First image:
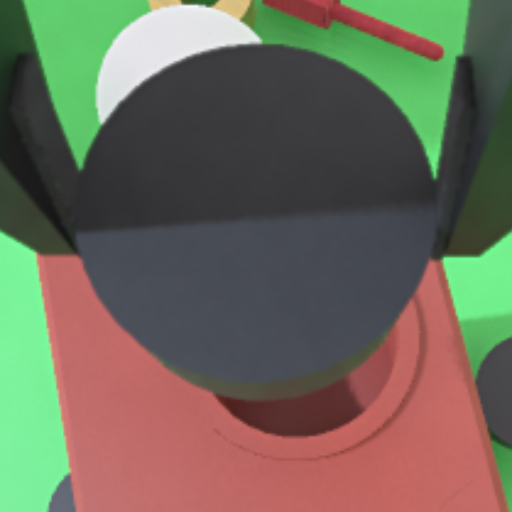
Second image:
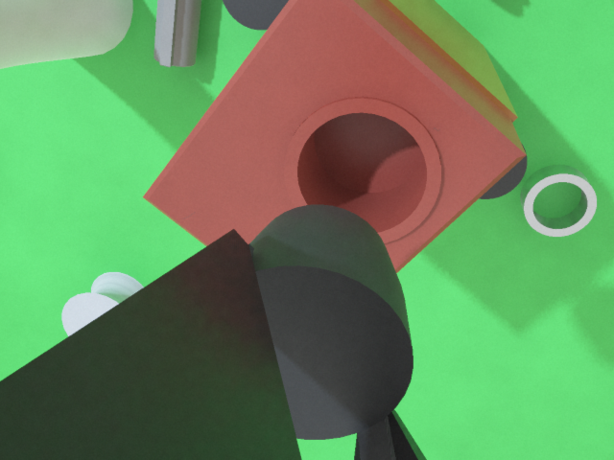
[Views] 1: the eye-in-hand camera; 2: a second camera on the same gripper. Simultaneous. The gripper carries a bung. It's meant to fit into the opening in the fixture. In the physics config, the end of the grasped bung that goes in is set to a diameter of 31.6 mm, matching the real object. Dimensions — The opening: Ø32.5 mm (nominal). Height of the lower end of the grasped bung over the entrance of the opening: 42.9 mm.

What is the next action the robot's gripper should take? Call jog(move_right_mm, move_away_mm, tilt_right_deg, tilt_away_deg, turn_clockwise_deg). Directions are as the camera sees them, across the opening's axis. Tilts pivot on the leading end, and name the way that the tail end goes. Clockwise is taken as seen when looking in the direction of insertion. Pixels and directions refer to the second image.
jog(3.4, -2.8, -3, -1, 0)
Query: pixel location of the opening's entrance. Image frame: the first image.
x=297, y=336
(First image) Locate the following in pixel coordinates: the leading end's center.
x=269, y=291
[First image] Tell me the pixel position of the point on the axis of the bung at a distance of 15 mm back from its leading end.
x=263, y=250
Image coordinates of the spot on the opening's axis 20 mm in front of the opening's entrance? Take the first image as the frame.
x=289, y=305
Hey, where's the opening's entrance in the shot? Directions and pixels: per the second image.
x=361, y=176
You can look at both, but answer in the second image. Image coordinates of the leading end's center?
x=320, y=265
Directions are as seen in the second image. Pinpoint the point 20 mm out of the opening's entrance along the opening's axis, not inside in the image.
x=353, y=208
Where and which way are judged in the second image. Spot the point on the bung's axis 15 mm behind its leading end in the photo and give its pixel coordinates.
x=312, y=310
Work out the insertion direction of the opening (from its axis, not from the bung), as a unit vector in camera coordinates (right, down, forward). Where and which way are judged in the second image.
[0.16, -0.44, 0.88]
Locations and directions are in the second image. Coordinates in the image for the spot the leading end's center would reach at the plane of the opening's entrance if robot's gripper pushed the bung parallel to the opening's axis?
x=345, y=182
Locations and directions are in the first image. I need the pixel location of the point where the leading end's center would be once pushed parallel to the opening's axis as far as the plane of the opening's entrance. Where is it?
x=292, y=363
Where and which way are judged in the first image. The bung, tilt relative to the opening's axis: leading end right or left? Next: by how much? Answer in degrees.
3° left
